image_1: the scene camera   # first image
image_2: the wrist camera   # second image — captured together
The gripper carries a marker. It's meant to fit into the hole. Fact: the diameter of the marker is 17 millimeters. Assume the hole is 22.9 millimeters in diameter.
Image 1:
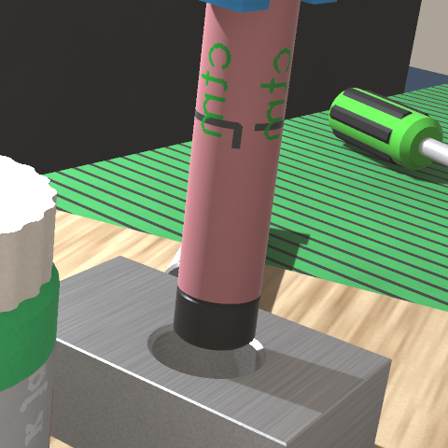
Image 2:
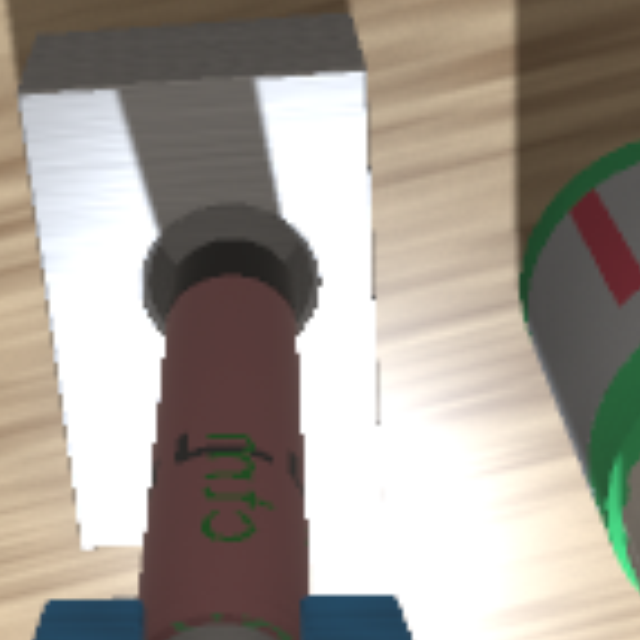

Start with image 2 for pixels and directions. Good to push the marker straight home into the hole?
Yes. It's lined up and straight, so guide it straight in.
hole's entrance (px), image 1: [206, 348]
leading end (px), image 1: [213, 334]
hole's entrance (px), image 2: [230, 285]
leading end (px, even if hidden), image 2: [232, 290]
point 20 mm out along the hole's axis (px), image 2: [232, 362]
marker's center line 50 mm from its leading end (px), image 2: [226, 537]
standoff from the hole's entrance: 3.9 mm
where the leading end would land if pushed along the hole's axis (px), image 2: [232, 276]
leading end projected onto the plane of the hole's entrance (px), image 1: [211, 351]
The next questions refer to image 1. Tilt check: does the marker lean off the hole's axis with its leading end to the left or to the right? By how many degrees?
right, 0.6°
